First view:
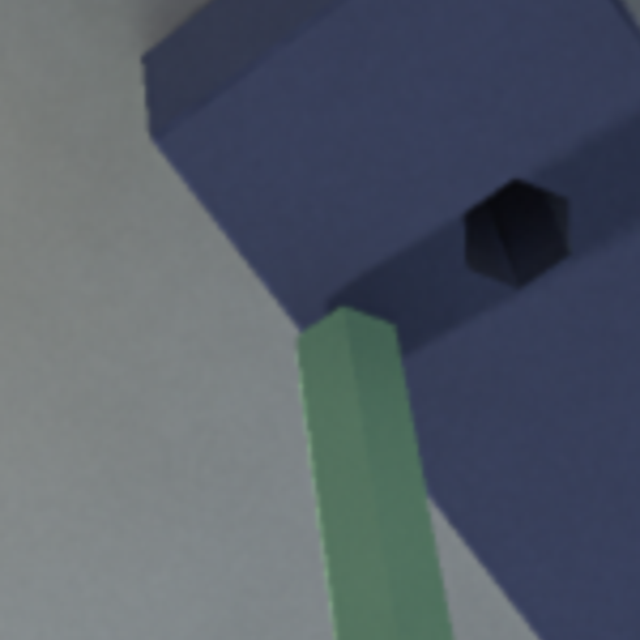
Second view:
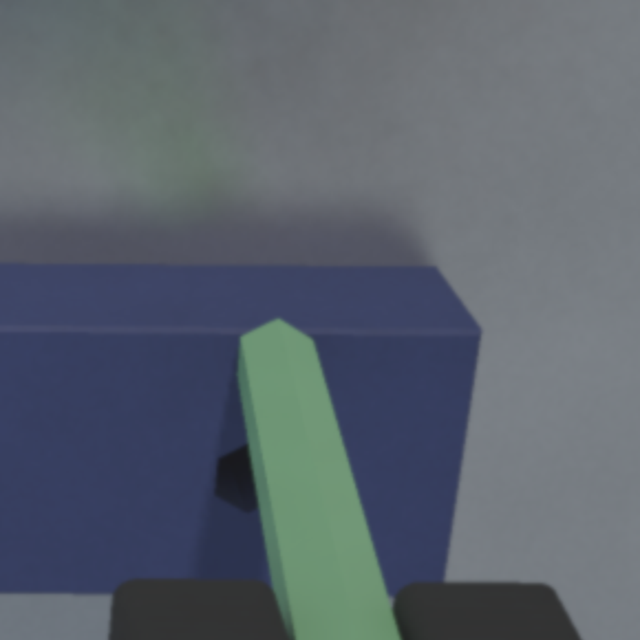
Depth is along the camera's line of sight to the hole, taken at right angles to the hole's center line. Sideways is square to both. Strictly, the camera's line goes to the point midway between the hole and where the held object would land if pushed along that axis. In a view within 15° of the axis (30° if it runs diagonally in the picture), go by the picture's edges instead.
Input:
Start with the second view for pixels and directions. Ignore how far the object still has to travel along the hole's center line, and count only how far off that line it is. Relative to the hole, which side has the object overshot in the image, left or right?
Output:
Right

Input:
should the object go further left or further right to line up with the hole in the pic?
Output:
further left

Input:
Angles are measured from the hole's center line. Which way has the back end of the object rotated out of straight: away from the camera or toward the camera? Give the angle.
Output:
Toward the camera, 7°

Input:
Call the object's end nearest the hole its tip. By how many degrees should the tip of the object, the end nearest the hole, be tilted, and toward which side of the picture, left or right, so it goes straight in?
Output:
4° to the left

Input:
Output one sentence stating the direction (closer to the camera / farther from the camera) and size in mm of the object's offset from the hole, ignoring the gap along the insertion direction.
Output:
The object is 11.6 mm closer to the camera.
